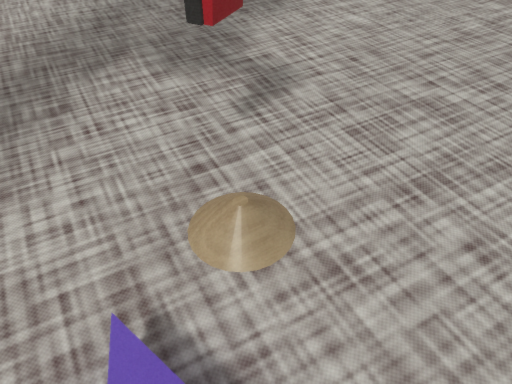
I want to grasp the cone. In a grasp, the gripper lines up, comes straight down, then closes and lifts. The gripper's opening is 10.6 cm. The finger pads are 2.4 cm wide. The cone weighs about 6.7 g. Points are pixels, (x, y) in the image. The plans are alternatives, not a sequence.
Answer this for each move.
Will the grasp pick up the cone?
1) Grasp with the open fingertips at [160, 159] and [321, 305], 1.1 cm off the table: No
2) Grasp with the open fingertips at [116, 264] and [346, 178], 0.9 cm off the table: No
